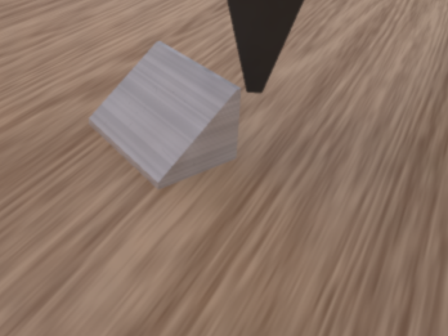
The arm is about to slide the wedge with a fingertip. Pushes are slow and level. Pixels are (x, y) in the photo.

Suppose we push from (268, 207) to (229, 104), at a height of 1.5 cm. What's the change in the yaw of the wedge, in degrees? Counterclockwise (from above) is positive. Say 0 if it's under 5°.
36
